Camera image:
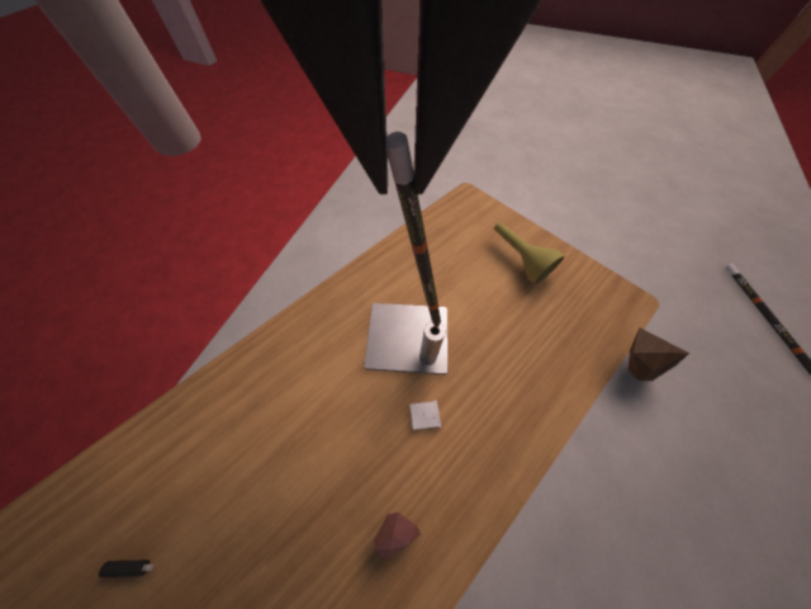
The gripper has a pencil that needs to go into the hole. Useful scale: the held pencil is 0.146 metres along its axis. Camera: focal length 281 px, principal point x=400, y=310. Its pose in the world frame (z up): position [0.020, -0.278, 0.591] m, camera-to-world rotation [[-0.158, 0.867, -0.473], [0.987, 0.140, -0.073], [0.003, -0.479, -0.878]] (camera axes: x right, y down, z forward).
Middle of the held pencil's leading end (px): x=438, y=328
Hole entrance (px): x=435, y=330
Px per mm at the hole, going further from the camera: 1.2
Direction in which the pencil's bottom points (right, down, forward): [0.20, 0.44, 0.88]
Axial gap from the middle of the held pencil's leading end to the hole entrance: 0.0088 m
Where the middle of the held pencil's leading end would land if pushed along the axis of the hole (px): x=436, y=332
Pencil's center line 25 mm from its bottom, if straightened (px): x=442, y=312
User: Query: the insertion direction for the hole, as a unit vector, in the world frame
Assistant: [0.00, 0.00, -1.00]
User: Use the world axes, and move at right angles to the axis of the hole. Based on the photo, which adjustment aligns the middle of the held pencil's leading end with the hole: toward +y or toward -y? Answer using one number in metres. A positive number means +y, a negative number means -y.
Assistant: -0.0015
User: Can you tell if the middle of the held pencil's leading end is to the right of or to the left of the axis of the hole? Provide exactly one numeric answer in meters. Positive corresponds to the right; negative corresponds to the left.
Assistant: 0.0017
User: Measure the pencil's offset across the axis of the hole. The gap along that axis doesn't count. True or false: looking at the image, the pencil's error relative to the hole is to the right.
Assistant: True
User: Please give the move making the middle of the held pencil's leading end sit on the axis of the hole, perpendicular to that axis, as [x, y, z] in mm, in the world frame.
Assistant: [-1.7, -1.5, 0.0]
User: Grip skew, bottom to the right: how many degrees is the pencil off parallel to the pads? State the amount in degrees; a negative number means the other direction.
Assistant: 12
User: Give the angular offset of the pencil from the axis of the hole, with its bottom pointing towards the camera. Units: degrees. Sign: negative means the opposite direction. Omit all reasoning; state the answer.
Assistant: -6
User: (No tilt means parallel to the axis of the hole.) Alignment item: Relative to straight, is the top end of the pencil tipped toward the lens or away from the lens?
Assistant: The top end is tipped 6° toward the lens.
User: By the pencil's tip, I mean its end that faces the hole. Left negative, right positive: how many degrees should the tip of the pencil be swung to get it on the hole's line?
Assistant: -11°
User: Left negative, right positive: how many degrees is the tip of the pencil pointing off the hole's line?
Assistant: 11°
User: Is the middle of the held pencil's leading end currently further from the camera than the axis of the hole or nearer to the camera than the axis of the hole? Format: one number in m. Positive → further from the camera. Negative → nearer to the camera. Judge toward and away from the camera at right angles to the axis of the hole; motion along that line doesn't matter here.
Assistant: -0.0015
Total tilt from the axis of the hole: 12 deg
